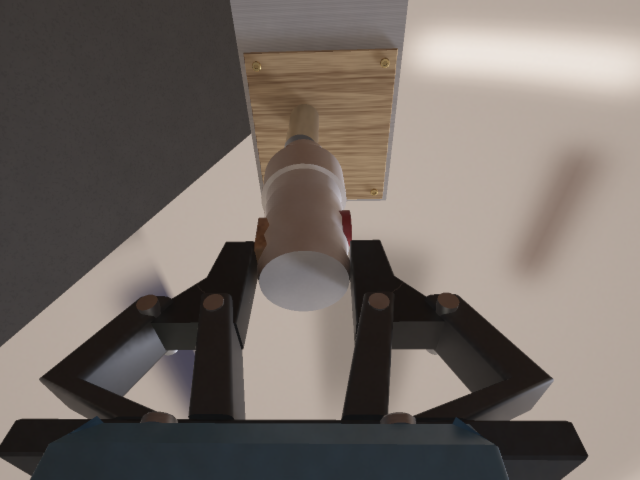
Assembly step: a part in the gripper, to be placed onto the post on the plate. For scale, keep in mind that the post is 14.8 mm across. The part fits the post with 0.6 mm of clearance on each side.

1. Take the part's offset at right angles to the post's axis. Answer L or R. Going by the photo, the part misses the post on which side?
R
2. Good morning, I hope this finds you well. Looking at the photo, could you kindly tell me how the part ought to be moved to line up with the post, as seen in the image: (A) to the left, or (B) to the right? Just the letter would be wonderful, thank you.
A
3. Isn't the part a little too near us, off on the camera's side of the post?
Yes
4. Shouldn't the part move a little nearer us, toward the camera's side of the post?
No
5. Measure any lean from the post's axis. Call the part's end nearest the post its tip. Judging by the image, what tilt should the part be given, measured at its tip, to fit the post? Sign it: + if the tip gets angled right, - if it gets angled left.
3°
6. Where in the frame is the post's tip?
(301, 150)
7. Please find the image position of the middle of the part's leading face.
(303, 160)
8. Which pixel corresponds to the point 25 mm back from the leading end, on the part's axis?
(303, 194)
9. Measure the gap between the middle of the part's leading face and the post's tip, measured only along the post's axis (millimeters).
10 mm
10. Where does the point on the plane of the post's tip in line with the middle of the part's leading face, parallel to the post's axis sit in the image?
(304, 149)
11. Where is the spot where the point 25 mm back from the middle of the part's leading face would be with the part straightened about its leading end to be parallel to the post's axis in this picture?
(300, 193)
